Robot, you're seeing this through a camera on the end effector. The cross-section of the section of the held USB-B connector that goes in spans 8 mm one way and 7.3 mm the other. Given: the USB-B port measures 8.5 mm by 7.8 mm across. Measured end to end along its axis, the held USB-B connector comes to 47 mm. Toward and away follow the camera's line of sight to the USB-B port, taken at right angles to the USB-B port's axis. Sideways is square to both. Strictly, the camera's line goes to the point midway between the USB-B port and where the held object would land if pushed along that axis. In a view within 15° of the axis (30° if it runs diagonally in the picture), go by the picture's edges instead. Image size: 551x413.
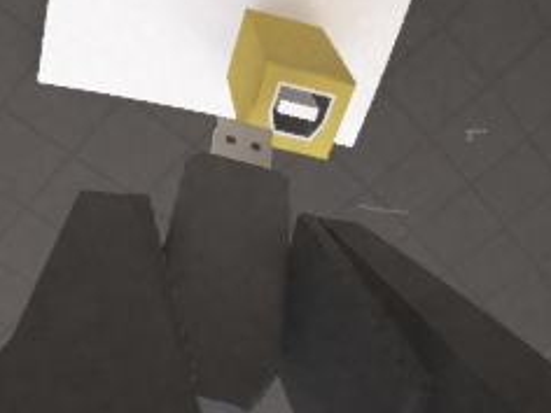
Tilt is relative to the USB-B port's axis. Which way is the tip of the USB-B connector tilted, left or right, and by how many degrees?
Right, 11 degrees
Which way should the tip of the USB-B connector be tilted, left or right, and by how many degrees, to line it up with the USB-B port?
Left, 11 degrees
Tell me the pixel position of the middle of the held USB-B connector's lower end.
(239, 142)
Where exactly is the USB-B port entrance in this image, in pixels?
(299, 112)
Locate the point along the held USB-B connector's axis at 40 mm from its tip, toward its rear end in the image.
(206, 359)
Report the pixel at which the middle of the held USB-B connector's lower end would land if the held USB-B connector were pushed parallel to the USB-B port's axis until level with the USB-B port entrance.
(233, 113)
